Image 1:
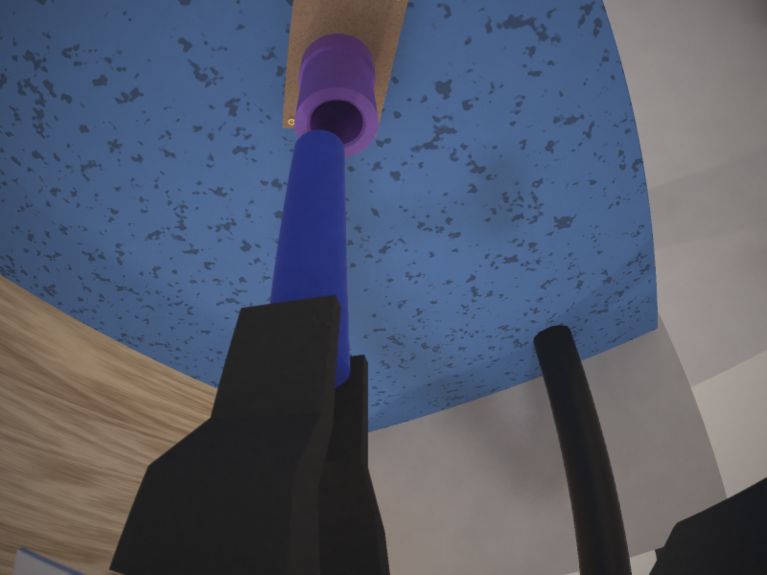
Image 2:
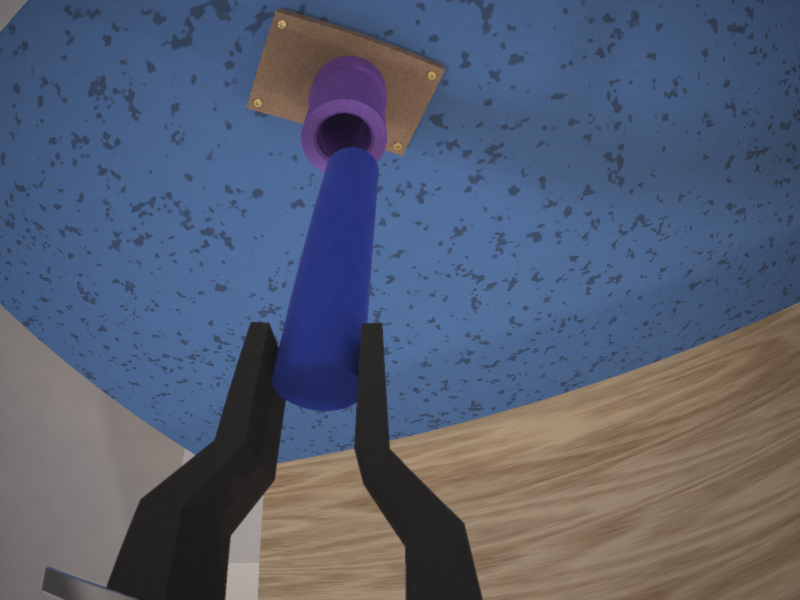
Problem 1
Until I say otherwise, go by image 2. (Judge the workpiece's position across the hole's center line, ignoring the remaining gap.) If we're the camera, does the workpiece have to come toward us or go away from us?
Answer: toward us

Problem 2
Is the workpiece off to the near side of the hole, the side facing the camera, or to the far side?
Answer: far

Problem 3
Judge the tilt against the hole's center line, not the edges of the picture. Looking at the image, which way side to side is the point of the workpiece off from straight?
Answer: Right

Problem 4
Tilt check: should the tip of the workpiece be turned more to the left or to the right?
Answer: left

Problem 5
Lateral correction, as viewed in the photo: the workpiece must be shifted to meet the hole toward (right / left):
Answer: Left

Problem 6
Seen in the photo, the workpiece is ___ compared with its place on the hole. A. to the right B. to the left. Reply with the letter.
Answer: A

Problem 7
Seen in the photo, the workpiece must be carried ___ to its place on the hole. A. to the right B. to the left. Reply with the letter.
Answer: B
